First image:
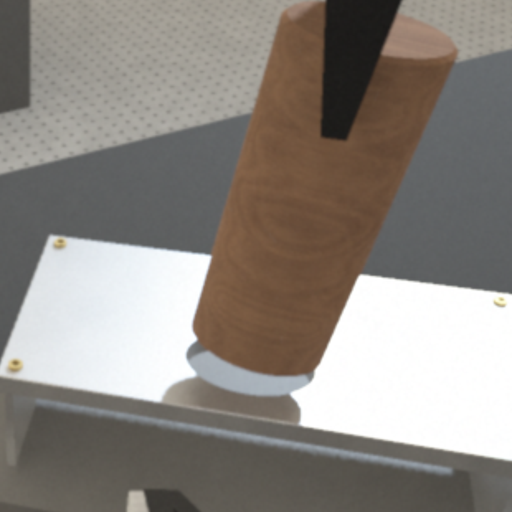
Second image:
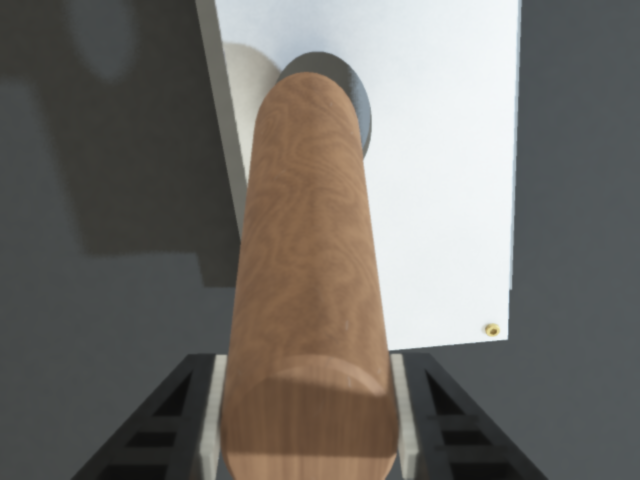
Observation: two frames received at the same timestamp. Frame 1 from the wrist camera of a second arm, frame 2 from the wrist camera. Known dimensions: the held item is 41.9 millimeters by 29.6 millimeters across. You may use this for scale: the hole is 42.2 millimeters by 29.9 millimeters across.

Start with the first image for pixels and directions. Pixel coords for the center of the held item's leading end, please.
(255, 343)

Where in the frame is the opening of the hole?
(249, 362)

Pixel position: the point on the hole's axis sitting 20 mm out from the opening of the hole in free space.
(259, 316)

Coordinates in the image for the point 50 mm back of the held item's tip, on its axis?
(302, 214)

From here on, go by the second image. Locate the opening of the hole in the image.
(321, 122)

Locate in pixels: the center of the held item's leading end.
(306, 140)

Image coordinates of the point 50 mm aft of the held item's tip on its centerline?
(307, 249)

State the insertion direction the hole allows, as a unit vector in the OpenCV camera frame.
[-0.02, -0.51, 0.86]

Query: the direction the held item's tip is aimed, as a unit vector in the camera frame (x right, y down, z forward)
[-0.02, -0.60, 0.80]

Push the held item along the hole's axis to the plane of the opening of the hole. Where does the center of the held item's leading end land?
(306, 124)

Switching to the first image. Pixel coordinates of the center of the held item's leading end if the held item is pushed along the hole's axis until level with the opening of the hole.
(249, 371)

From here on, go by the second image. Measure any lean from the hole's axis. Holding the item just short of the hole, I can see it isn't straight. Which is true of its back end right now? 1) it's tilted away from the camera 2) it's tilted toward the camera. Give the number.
1

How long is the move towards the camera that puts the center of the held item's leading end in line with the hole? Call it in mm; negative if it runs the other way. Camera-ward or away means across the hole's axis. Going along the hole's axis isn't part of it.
+0.5

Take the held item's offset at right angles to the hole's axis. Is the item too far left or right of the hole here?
left

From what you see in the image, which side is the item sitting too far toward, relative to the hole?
The left

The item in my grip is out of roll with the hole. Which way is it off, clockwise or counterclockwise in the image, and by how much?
Clockwise, by 6.4°.

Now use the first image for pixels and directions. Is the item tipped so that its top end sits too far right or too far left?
right
